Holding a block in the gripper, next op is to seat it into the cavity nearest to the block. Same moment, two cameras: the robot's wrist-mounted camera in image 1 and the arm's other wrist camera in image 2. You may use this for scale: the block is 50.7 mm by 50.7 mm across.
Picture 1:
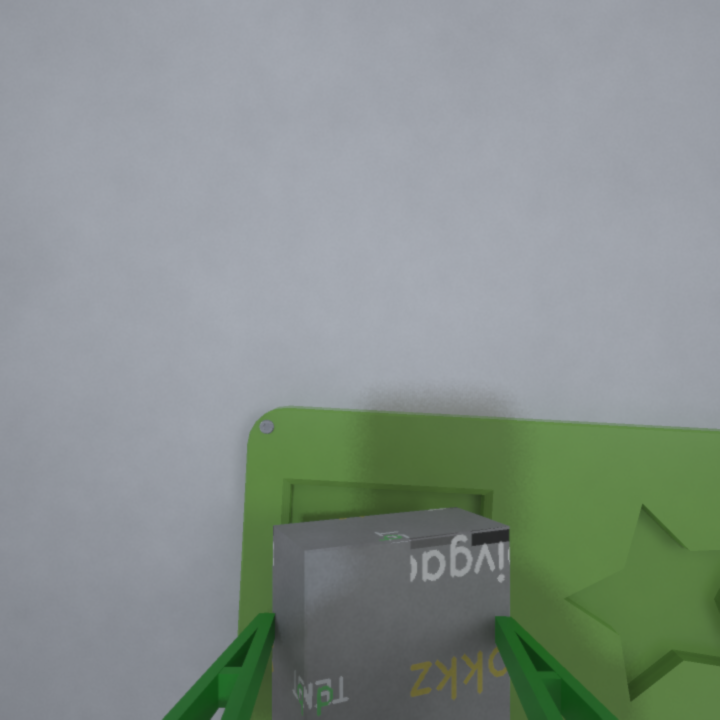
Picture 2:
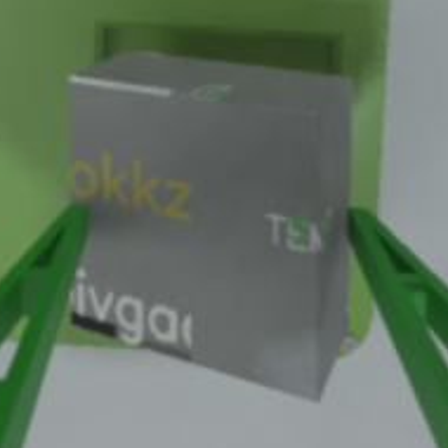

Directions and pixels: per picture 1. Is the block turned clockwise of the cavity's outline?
No.
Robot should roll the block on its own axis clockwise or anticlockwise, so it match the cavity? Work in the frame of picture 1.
clockwise
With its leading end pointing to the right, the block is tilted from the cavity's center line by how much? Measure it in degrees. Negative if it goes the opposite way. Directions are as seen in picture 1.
-25
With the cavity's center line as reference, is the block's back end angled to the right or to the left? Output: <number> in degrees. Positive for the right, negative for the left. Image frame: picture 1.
+25
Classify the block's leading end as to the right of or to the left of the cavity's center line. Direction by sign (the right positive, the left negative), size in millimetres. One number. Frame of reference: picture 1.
-3.7
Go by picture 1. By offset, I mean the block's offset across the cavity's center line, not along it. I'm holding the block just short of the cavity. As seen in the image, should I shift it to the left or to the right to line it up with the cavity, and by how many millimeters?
To the right, 3.7 mm
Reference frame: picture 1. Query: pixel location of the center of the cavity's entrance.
(382, 588)
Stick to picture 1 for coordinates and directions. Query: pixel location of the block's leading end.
(369, 616)
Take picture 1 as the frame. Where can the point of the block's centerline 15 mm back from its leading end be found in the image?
(397, 639)
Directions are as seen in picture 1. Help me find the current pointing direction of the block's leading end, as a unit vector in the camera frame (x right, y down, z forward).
[-0.41, 0.02, 0.91]
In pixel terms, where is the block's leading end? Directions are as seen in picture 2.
(232, 180)
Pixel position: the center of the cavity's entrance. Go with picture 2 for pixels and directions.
(212, 150)
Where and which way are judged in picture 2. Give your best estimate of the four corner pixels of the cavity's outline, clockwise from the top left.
(103, 28), (335, 41), (322, 271), (91, 258)
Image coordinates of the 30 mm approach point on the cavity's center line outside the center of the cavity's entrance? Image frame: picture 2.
(216, 202)
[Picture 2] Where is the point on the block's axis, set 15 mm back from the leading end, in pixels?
(203, 209)
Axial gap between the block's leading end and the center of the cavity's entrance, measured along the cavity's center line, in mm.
18.5 mm
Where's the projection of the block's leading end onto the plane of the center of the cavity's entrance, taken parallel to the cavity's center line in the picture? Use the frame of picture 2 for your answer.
(228, 150)
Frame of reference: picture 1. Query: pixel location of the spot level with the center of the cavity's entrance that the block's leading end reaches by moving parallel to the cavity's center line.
(369, 588)
